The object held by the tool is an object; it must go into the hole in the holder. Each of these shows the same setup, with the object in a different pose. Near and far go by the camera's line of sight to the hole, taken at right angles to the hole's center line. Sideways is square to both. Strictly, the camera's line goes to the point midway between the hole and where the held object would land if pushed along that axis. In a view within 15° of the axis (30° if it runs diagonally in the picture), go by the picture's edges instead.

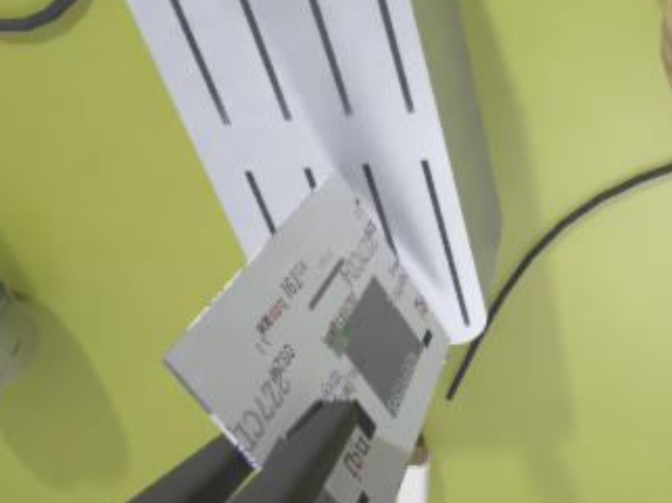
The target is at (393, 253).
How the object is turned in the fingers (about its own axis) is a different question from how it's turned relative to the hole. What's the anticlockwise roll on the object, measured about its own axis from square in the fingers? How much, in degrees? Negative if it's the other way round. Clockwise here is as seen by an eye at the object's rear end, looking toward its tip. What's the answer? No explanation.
+22
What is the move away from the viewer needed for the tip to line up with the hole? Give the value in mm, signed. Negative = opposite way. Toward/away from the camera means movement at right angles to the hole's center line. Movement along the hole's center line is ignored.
+3.1
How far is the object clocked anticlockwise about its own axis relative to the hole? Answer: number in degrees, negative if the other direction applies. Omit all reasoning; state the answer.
+21
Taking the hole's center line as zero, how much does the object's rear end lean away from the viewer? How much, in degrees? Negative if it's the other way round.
-11
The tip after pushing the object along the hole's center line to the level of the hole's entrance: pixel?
(399, 246)

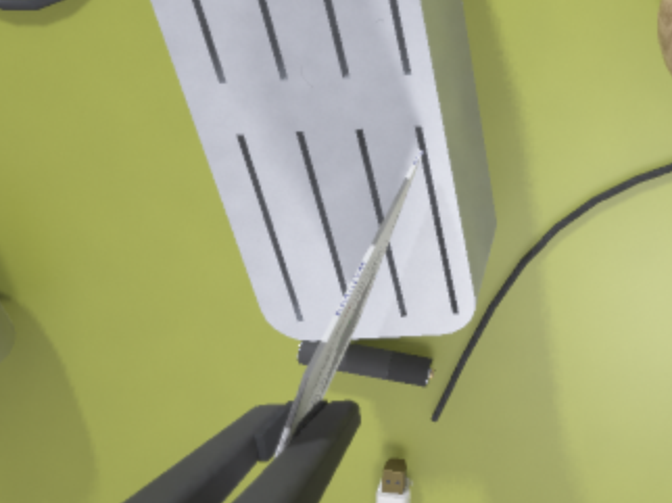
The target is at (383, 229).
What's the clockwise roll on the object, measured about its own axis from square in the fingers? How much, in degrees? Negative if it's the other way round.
+29
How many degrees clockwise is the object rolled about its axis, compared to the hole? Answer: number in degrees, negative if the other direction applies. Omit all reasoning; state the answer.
+29
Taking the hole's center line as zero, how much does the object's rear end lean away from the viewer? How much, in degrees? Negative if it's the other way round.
0
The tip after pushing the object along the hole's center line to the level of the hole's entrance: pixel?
(392, 230)

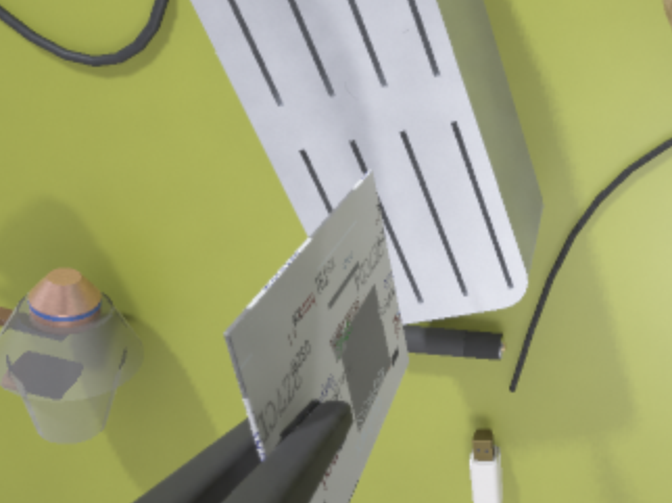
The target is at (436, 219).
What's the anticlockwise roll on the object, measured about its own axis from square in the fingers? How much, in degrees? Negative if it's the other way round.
0
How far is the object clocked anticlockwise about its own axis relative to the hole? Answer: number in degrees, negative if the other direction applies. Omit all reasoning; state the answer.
-9
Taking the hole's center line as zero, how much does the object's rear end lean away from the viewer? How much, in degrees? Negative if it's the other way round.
-10
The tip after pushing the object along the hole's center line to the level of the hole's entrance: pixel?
(414, 218)

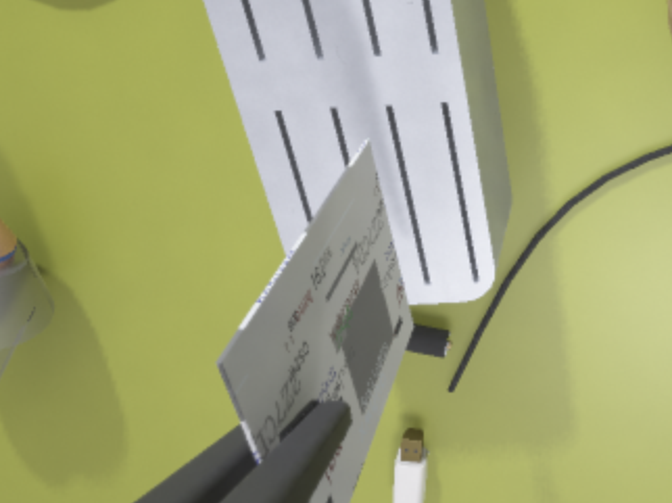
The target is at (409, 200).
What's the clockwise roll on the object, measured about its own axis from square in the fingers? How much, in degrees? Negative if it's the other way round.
0
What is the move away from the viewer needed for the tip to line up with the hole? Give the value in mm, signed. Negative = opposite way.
0.0
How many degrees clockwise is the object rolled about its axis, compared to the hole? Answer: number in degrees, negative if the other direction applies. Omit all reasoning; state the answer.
0
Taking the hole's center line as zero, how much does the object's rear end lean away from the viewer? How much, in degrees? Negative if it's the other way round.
0
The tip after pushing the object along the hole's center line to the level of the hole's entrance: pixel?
(409, 200)
